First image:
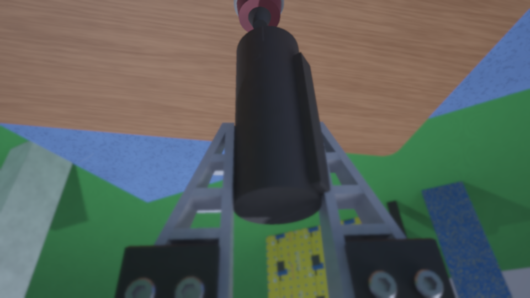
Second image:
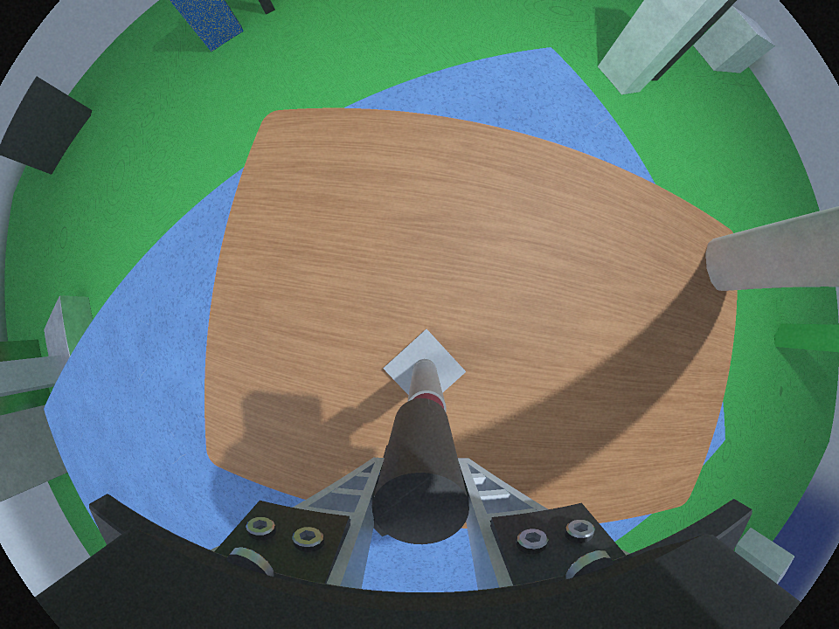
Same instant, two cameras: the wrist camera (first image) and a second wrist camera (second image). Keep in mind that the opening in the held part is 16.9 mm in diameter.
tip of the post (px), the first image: (260, 25)
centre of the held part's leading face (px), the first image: (267, 52)
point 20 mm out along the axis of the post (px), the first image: (261, 66)
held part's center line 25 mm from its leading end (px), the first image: (271, 111)
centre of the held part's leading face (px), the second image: (421, 423)
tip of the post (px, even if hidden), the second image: (426, 419)
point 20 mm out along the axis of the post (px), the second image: (427, 438)
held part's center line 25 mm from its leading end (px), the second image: (421, 452)
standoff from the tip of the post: 0.0108 m
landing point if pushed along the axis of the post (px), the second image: (421, 413)
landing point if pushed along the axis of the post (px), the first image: (266, 31)
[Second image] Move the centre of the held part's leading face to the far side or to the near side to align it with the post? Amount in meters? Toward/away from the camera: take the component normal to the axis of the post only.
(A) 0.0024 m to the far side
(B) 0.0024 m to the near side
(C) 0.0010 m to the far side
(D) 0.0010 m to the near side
A
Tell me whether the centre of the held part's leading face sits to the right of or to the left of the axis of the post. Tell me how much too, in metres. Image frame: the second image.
0.0021 m left
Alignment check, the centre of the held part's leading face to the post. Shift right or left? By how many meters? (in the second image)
0.0021 m right
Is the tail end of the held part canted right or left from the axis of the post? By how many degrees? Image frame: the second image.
0°
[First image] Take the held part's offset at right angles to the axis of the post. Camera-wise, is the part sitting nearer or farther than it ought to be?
farther
